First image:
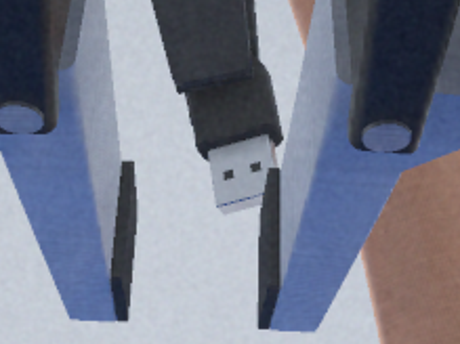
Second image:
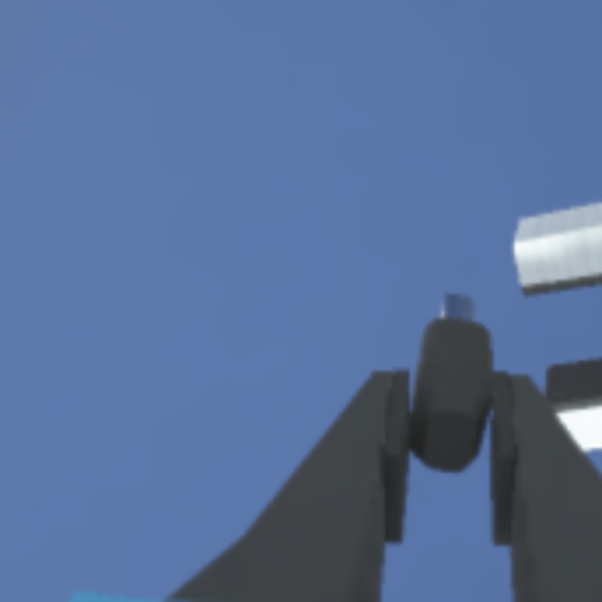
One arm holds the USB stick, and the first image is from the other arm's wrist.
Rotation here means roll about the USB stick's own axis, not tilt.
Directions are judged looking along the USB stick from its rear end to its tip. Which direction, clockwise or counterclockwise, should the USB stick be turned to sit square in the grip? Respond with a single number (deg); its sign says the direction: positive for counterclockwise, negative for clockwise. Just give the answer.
9

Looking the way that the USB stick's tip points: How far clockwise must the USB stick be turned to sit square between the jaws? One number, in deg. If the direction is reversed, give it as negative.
-9

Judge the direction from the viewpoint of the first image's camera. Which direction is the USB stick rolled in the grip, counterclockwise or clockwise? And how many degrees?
9 degrees counterclockwise

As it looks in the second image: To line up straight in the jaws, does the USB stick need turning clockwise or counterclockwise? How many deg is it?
9 degrees counterclockwise
